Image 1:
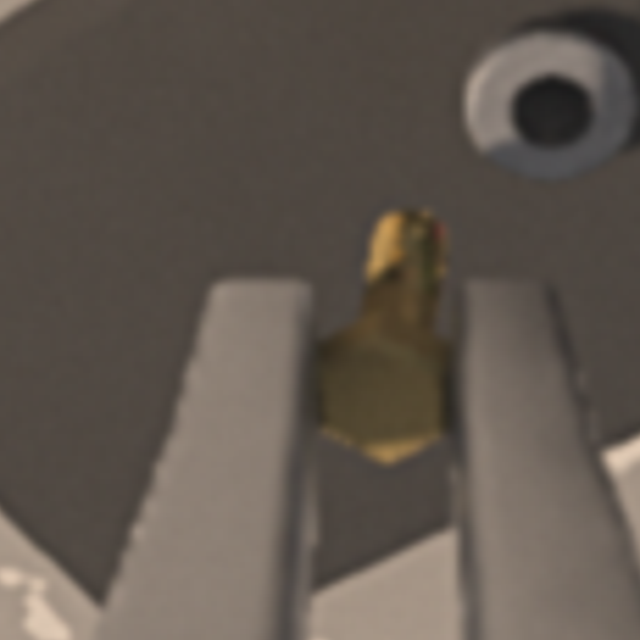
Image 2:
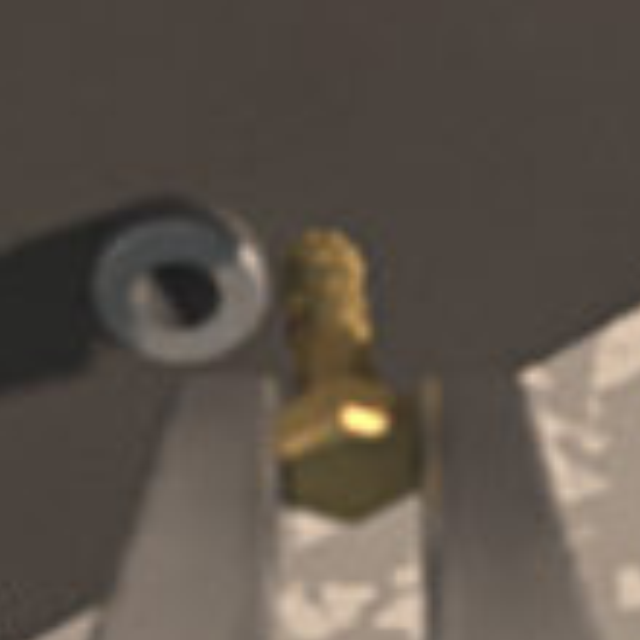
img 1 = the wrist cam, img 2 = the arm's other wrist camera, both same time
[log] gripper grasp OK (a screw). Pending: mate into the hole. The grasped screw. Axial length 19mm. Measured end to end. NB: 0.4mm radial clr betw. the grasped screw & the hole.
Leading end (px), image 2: [317, 262]

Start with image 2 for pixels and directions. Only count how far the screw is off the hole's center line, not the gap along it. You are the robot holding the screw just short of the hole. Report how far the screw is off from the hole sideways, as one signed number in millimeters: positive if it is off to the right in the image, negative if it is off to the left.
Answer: +8.8 mm
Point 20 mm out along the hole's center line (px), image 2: [169, 494]
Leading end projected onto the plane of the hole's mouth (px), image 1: [415, 192]
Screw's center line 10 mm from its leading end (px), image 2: [334, 366]
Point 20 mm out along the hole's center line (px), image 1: [563, 278]

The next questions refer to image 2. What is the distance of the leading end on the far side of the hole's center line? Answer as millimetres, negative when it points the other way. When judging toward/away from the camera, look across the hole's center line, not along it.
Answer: -6.8

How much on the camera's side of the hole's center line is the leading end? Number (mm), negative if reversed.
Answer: +6.8
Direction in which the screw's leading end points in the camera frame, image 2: [-0.11, -0.63, 0.76]
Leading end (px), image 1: [413, 239]

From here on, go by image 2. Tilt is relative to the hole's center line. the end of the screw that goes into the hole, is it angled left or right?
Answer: left
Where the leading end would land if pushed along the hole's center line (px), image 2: [315, 210]
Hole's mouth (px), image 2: [179, 296]
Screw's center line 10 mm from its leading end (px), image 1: [397, 318]
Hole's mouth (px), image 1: [551, 111]

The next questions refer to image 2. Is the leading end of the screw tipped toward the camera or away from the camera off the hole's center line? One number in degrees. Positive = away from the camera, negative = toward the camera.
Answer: -3

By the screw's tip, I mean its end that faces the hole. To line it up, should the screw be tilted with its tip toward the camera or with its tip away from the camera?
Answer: Tilt it 3° with its tip away from the camera.

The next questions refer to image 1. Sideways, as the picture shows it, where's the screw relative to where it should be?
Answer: Too far left

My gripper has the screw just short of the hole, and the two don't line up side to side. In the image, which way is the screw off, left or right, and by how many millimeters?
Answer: Left, 9.3 mm
